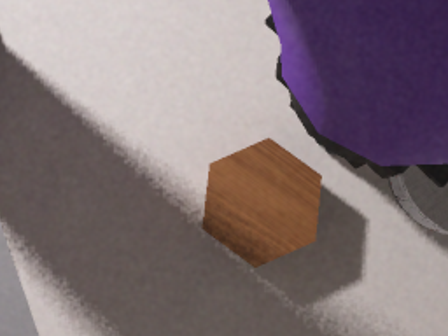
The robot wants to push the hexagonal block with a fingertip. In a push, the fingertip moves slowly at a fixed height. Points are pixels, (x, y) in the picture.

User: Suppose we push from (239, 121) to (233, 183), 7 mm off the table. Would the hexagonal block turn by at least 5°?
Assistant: Yes
